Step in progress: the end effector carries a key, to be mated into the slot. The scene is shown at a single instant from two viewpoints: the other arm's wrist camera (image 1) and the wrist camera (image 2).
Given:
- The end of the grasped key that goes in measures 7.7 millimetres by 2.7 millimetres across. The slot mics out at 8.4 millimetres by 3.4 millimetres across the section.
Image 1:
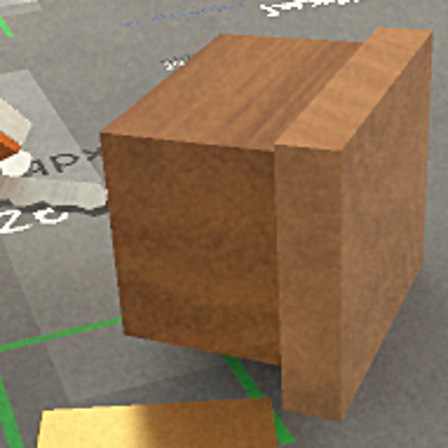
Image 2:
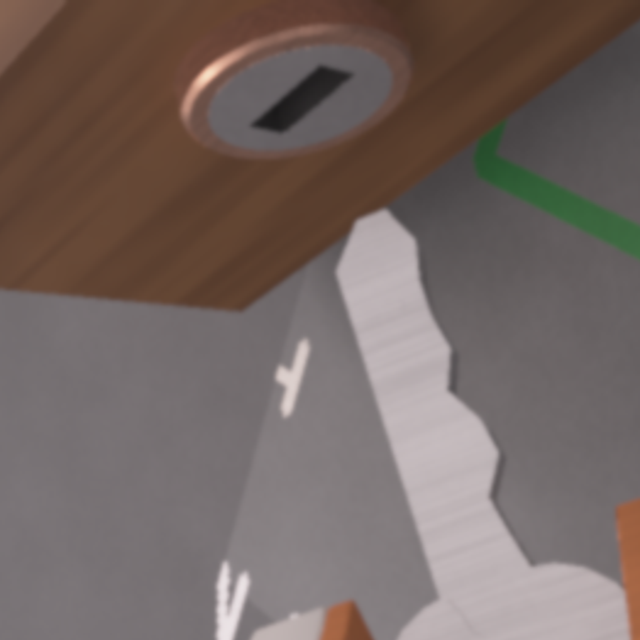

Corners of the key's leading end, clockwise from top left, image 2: [356, 220], [385, 209], [395, 220], [367, 231]
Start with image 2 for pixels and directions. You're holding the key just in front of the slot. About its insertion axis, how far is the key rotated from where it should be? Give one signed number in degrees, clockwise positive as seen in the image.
+30°
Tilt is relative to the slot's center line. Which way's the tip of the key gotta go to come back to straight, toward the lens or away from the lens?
Away
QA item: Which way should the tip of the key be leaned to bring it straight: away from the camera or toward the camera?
The tip should be leaned 2° away from the camera.
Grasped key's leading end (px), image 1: [108, 204]
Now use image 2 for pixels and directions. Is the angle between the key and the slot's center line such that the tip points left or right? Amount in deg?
Left, 2°
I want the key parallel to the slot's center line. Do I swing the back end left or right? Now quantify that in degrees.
Left, 2°
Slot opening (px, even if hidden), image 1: [141, 187]
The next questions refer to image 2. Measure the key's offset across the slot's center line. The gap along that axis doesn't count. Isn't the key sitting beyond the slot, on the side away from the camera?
Yes
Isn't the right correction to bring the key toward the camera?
Yes
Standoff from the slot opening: 8.2 mm
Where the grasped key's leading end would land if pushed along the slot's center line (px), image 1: [145, 209]
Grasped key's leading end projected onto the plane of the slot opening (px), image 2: [346, 118]
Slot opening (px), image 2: [301, 100]
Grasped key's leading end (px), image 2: [376, 220]
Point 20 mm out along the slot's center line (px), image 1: [52, 175]
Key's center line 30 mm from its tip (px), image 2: [497, 600]
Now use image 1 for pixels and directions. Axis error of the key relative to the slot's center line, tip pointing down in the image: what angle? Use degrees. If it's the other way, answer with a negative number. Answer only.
-2
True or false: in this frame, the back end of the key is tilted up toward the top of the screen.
False
